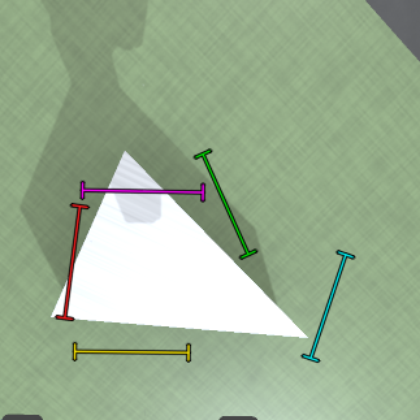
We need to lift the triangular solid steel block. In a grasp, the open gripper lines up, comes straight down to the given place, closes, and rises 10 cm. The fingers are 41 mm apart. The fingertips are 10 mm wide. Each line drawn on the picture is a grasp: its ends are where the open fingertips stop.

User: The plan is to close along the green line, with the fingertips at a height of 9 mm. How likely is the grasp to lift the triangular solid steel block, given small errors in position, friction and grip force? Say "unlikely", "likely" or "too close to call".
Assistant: unlikely
